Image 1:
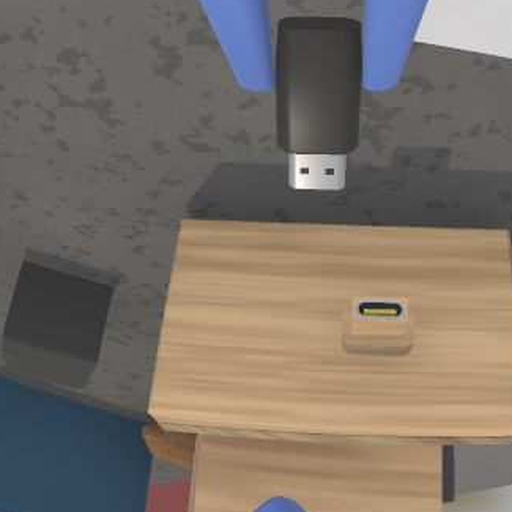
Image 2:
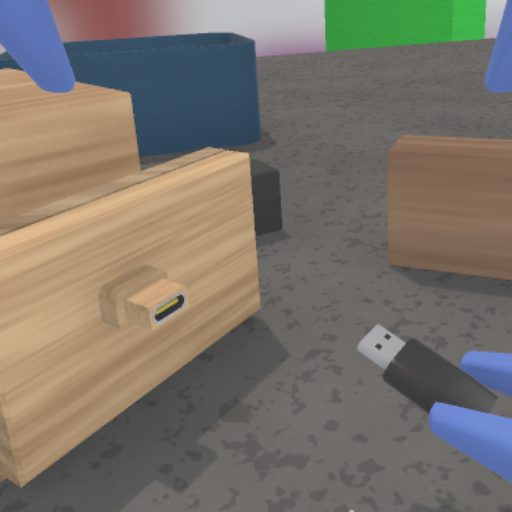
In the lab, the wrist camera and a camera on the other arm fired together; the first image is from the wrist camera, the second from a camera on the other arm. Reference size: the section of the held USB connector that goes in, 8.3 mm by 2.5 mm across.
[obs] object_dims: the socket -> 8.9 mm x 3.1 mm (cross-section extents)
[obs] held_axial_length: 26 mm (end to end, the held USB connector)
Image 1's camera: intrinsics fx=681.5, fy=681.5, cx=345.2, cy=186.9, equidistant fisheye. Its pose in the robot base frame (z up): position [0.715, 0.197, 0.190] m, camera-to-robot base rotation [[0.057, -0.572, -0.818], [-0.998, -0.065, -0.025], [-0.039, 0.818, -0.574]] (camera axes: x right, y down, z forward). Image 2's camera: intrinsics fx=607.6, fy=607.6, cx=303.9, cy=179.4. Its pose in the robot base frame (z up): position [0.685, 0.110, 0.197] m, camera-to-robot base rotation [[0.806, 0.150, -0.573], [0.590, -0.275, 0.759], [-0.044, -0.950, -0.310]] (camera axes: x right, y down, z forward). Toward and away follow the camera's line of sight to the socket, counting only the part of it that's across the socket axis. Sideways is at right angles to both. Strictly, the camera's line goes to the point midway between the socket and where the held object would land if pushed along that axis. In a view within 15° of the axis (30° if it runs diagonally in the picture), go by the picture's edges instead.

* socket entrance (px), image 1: [380, 309]
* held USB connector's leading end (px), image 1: [317, 185]
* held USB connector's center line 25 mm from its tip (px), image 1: [319, 27]
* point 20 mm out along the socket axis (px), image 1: [385, 262]
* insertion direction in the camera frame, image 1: [0.00, 0.57, 0.82]
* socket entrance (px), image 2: [169, 307]
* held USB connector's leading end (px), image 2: [367, 336]
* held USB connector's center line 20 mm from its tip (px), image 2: [457, 399]
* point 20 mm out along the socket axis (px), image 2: [241, 332]
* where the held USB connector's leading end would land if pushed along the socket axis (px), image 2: [204, 287]
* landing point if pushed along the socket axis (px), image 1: [324, 306]
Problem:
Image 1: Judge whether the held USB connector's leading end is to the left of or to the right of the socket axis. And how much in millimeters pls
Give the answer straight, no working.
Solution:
left, 11.3 mm
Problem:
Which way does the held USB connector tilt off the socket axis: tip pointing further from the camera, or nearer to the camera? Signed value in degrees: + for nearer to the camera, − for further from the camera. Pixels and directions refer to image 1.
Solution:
+22
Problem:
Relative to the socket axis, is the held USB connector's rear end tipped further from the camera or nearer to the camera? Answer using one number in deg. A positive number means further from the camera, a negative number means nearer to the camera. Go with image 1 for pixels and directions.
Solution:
+22
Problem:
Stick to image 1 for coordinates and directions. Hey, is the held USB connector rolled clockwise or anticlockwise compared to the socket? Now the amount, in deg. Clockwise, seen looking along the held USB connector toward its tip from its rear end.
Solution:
anticlockwise, 2°
